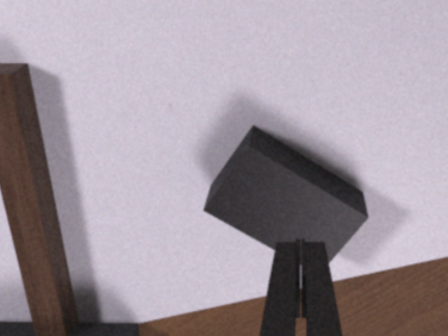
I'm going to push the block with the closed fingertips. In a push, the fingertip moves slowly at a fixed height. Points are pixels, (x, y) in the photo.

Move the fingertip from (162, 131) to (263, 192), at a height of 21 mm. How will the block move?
It slides along with almost no turn.
